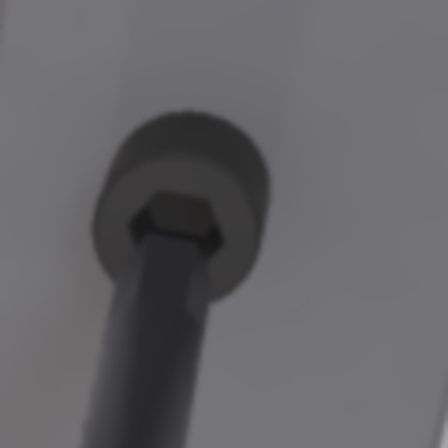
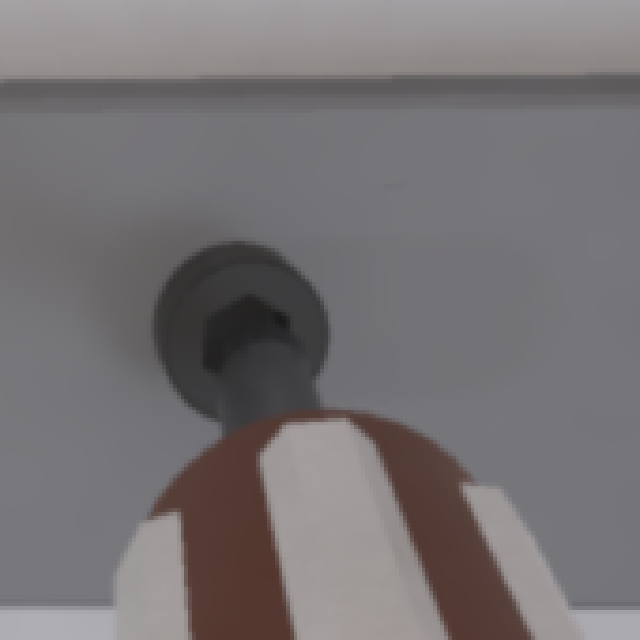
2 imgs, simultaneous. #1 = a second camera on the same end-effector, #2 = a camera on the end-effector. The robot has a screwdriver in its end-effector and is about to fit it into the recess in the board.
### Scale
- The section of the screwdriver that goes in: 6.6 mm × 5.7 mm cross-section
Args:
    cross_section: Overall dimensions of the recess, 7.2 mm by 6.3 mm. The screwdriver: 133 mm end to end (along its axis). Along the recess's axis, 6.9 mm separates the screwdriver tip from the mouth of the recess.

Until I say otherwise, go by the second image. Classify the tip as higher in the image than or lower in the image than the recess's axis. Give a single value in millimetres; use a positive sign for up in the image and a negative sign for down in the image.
-0.1
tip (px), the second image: [257, 360]
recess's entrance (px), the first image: [175, 234]
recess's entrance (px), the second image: [246, 342]
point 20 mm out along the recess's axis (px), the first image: [143, 349]
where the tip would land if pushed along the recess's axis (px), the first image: [177, 234]
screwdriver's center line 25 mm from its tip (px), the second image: [276, 440]
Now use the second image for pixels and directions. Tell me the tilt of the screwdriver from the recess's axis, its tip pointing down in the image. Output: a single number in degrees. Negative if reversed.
-1.7
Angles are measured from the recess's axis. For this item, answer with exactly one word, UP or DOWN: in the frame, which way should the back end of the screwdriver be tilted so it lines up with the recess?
UP
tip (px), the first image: [167, 271]
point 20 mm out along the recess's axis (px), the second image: [282, 392]
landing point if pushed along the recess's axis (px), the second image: [246, 344]
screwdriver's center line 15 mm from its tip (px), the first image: [145, 377]
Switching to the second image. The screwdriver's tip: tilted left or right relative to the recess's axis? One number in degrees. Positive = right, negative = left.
4.2
